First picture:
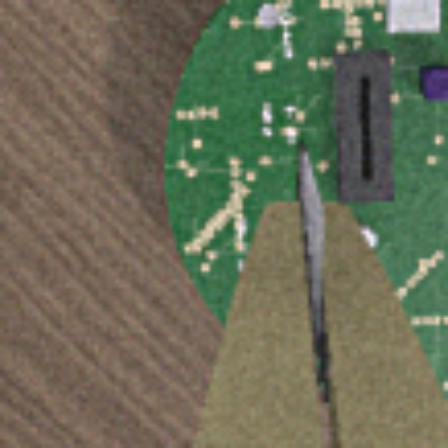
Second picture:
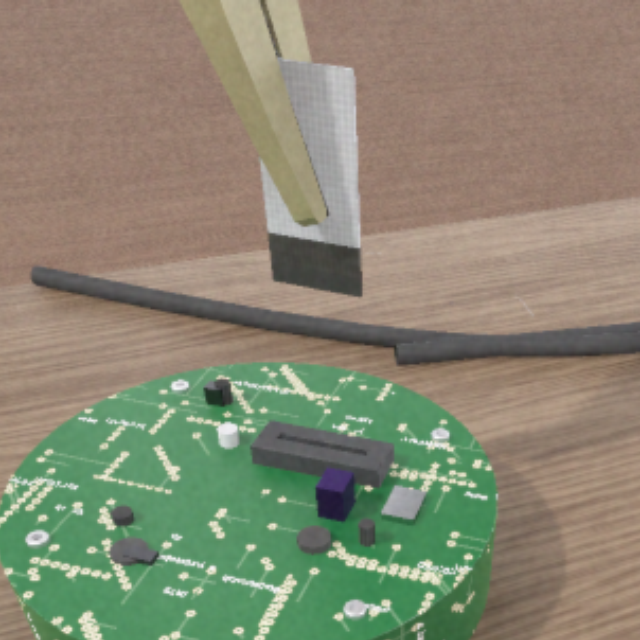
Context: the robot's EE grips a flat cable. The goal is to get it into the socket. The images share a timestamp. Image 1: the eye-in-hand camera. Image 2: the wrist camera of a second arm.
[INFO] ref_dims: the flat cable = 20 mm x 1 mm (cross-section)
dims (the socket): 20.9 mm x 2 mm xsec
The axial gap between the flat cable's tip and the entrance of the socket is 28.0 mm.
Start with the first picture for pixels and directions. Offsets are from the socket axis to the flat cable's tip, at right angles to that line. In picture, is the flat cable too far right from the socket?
No
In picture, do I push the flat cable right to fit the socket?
Yes
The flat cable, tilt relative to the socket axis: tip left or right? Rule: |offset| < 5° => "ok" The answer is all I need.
ok
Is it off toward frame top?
No
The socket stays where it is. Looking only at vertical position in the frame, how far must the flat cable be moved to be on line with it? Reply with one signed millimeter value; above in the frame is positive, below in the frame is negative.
+5.4 mm
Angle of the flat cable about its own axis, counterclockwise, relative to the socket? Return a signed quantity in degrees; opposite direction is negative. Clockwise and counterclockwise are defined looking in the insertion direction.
-2.9
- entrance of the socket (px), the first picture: (365, 130)
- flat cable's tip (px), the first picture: (299, 197)
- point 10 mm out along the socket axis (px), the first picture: (372, 141)
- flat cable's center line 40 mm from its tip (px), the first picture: (318, 284)
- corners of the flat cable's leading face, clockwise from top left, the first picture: (297, 138), (303, 138), (301, 253), (295, 253)
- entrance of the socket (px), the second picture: (322, 443)
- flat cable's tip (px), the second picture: (317, 288)
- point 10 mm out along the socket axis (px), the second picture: (319, 403)
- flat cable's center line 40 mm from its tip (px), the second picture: (300, 65)
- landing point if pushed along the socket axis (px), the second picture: (326, 405)
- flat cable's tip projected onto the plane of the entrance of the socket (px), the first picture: (290, 156)
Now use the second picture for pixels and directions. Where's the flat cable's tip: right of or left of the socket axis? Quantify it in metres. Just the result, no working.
right, 0.0015 m
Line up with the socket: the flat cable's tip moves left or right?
left
